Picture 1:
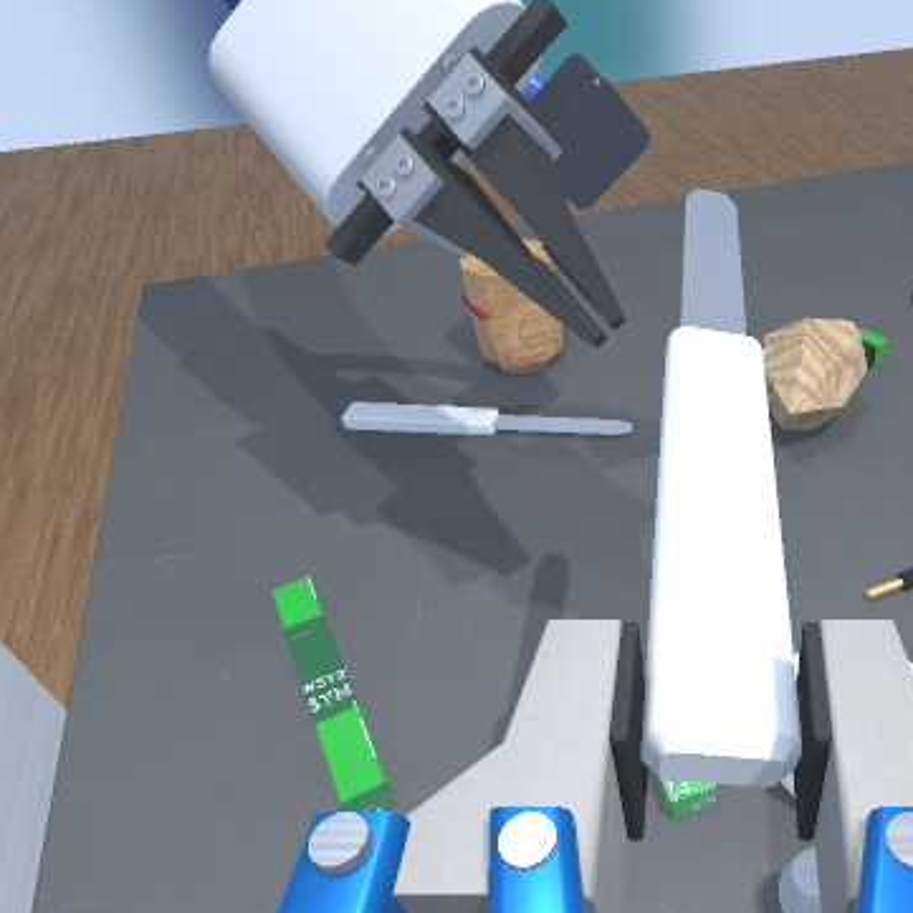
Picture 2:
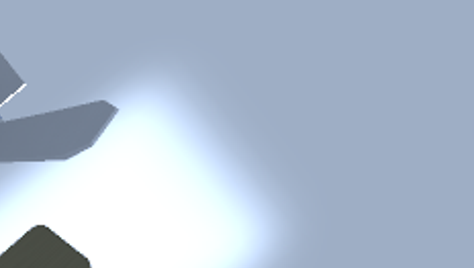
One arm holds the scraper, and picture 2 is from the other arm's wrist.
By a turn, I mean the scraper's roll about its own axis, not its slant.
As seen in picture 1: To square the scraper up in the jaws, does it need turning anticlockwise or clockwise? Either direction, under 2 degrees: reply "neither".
anticlockwise
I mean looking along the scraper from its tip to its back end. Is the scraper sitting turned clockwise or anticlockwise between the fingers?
anticlockwise
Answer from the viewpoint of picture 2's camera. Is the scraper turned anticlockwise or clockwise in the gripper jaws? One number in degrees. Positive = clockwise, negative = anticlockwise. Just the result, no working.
-11
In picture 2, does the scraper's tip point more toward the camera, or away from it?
toward
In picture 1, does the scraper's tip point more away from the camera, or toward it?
away
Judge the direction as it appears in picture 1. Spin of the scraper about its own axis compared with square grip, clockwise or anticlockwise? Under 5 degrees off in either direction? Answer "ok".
clockwise
